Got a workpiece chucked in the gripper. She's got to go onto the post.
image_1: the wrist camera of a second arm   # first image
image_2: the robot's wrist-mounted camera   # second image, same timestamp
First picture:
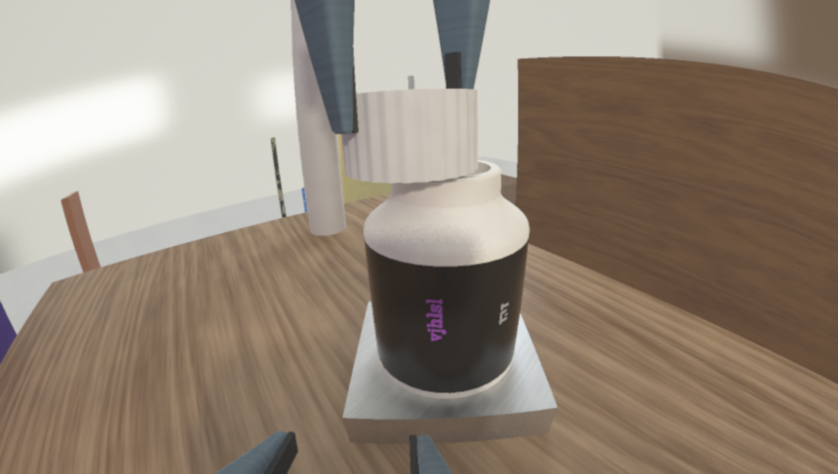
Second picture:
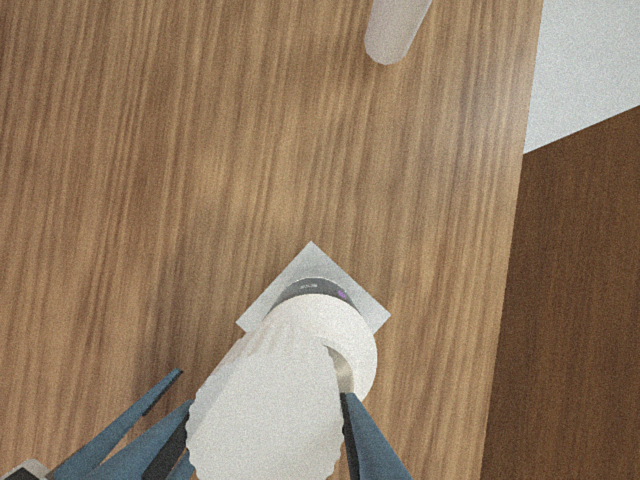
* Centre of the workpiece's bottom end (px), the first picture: (411, 167)
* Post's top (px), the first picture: (445, 166)
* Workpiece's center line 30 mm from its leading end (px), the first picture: (407, 94)
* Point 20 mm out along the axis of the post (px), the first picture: (444, 121)
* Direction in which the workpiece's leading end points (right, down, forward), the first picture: [0.04, 0.92, 0.38]
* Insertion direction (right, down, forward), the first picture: [0.04, 0.92, 0.38]
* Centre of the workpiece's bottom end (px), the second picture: (278, 379)
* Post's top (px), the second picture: (313, 384)
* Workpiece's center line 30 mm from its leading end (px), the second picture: (266, 429)
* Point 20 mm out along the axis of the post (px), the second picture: (313, 414)
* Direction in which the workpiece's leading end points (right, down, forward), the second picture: [-0.02, 0.01, 1.00]
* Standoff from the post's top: 2 mm
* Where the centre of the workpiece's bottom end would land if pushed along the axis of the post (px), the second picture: (279, 377)
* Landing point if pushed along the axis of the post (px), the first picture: (411, 172)
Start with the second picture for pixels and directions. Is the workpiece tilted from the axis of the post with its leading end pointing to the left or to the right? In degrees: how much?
0 degrees
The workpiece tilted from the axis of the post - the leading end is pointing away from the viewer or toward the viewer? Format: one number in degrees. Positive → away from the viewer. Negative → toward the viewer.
0
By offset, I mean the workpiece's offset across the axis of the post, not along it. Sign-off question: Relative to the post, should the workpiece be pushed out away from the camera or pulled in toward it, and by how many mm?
Out away from the camera, 2 mm
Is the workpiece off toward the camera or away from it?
toward
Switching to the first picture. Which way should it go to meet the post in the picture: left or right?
Right
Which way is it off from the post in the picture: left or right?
Left
